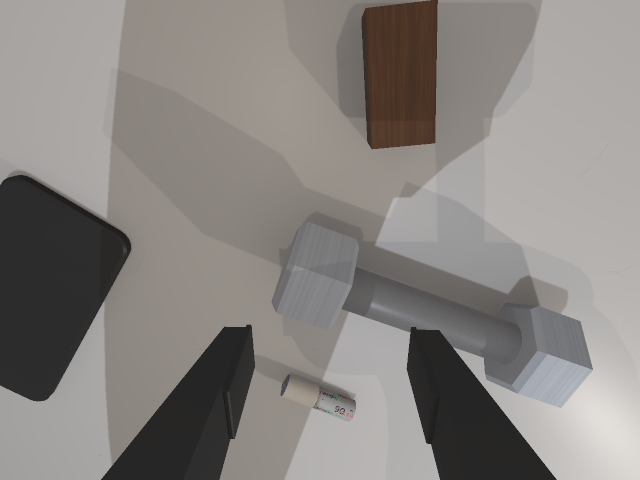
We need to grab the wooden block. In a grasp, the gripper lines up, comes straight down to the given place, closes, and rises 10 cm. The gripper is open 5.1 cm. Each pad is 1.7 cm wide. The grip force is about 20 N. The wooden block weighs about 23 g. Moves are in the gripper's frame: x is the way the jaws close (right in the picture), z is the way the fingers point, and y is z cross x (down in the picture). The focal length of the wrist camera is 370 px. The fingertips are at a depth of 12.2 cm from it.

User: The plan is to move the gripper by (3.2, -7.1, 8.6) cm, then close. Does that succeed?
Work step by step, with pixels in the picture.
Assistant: Open fingertips: (345, 106) and (455, 106)
Their height above the table: 1.3 cm
Way in: clear.
The fingers overlap it by 1.1 cm from their tips.
Width at the pads: 2.9 cm
Once gripped, the pads press on it head-on.
Weight: about 23 g
Center of mass: (397, 80), 1.1 cm horizontally from the middle of where it's gripped
The pads can hold that.
Answer: Yes
